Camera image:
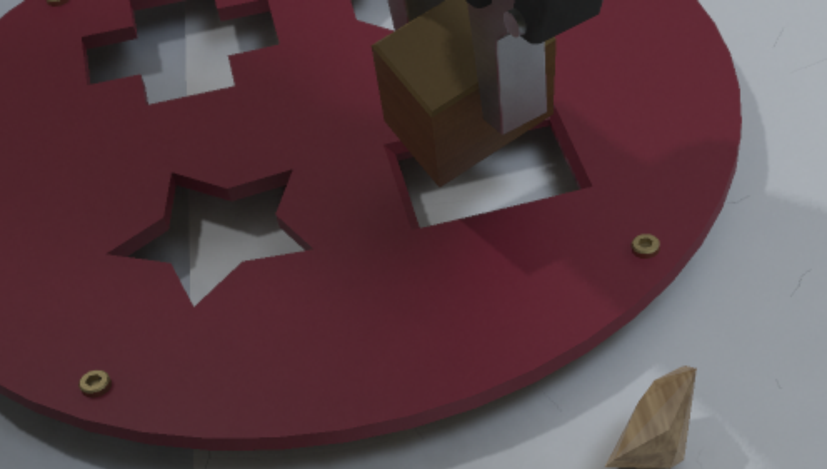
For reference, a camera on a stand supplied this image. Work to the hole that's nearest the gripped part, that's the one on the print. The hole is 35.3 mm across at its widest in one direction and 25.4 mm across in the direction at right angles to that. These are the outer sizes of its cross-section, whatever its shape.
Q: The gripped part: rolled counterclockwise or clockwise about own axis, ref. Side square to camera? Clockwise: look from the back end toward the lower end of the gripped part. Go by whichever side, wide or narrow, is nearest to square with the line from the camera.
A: counterclockwise
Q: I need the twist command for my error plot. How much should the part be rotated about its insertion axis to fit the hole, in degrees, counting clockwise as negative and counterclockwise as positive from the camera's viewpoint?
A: -21°
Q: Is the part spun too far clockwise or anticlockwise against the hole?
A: anticlockwise
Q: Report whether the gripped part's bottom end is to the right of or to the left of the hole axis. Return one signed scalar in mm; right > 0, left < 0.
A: -2.1
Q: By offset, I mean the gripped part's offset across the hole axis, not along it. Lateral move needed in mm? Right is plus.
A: 2.1 mm
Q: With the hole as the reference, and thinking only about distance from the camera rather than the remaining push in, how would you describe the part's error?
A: Further from the camera than the target
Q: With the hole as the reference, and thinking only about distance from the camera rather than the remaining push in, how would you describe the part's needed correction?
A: Closer to the camera
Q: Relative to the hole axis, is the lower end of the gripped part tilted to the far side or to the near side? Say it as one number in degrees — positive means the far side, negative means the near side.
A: 21
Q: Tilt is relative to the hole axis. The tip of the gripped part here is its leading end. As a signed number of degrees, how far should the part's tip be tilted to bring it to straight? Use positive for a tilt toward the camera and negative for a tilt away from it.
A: +21°
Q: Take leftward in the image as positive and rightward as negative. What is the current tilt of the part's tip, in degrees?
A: 3°
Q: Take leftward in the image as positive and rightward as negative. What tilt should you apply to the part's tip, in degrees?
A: -3°
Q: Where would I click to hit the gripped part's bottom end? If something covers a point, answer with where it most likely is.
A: (469, 119)
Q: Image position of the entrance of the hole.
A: (486, 165)
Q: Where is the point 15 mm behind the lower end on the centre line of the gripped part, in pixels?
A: (466, 80)
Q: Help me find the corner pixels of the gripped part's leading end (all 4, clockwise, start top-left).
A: (389, 123), (496, 55), (548, 115), (440, 185)
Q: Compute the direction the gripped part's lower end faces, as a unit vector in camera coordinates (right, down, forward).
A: [-0.07, 0.34, 0.94]
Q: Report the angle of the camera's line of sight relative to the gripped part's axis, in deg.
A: 31
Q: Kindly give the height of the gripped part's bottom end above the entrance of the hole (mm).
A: 11.5
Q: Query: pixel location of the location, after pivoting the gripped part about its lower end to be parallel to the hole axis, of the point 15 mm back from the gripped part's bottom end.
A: (460, 60)
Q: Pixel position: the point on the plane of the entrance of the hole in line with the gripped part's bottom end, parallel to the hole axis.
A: (475, 161)
